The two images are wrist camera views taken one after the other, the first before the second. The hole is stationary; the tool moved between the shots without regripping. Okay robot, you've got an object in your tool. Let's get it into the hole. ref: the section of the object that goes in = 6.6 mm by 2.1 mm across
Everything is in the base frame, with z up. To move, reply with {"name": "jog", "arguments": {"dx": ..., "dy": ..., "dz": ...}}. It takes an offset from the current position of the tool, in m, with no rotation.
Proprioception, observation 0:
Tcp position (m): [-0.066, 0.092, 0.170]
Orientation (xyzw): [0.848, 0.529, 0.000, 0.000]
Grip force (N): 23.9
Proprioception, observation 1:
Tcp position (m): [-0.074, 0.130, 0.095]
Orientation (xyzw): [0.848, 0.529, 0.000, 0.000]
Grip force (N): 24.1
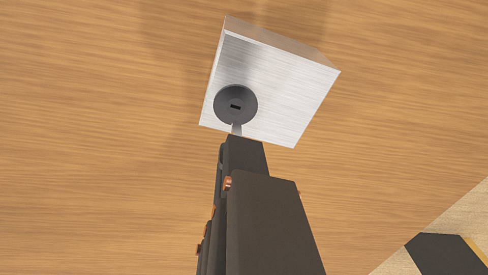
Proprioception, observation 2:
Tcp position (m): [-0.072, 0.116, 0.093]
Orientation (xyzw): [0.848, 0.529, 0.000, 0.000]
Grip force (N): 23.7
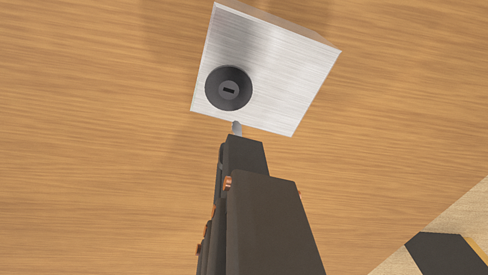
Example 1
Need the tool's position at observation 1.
[-0.074, 0.130, 0.095]
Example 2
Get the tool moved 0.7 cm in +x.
{"name": "jog", "arguments": {"dx": 0.007, "dy": 0.000, "dz": 0.000}}
